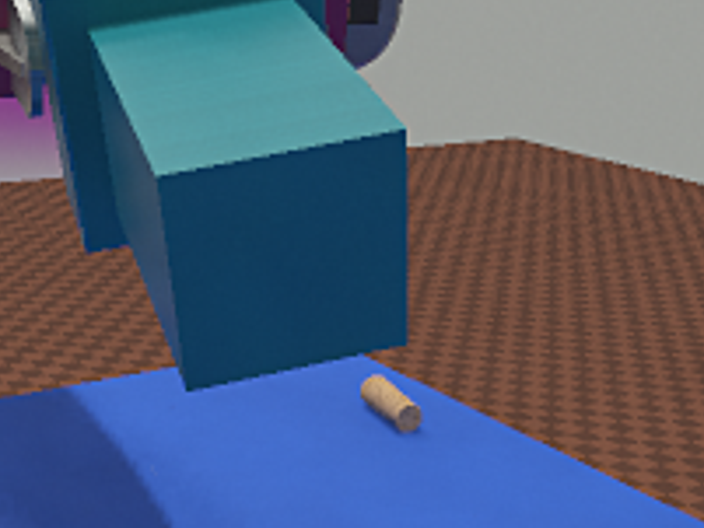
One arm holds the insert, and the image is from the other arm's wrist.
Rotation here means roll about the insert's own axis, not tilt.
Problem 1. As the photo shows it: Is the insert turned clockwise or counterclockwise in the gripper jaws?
counterclockwise
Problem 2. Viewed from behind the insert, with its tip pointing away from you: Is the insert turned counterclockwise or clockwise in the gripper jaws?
clockwise
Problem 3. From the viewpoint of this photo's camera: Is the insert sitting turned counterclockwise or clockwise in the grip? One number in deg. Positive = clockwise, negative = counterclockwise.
-8
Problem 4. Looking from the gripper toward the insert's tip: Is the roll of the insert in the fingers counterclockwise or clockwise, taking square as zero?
clockwise
